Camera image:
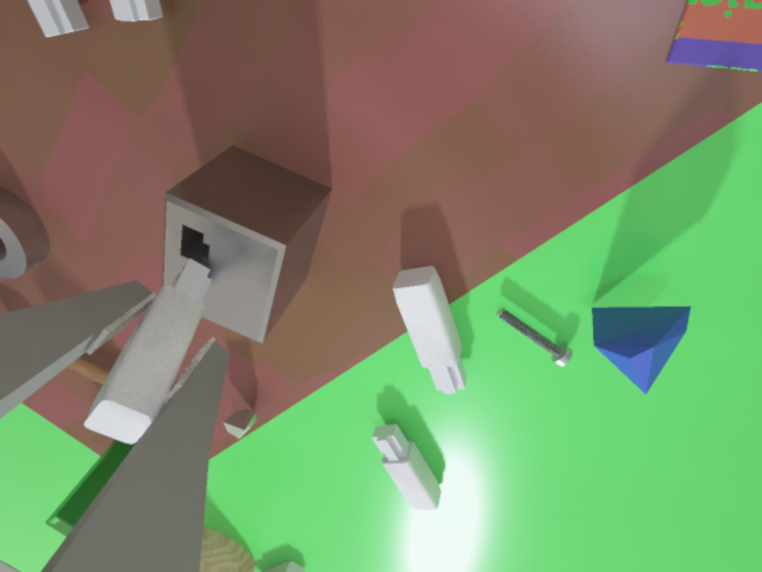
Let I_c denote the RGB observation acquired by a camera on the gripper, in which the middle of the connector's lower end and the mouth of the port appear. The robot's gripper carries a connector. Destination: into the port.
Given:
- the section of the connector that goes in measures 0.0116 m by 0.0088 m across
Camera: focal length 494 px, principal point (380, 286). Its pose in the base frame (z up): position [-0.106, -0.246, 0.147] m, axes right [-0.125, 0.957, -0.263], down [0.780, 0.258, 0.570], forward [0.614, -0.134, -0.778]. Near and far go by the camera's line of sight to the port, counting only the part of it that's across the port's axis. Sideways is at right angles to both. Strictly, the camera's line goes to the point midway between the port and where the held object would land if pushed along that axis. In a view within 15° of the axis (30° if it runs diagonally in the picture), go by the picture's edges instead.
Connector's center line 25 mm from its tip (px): (162, 334)
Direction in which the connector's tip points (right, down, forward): [0.02, -0.65, 0.76]
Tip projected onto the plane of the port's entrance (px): (196, 270)
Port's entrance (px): (191, 244)
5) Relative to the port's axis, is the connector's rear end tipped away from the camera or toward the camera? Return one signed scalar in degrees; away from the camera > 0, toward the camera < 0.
-8
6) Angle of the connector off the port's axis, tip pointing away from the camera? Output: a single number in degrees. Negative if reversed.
8
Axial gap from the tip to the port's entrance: 2.7 mm
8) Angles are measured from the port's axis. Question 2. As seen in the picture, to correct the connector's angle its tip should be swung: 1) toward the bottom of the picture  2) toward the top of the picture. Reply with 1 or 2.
1
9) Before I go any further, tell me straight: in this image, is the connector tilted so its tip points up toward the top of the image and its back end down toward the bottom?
Yes
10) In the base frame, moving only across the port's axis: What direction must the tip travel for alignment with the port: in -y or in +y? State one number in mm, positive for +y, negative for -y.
-0.5
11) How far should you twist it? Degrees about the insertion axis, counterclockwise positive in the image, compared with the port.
+22
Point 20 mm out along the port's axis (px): (149, 282)
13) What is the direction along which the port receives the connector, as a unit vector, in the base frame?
[0.00, 0.00, -1.00]
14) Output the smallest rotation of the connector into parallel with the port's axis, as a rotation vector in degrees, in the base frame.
[15, -2, 0]
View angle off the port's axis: 48 degrees
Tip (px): (191, 274)
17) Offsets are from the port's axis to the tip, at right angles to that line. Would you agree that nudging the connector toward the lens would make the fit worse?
No
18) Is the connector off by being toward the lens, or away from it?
Away from the lens, 6.9 mm.
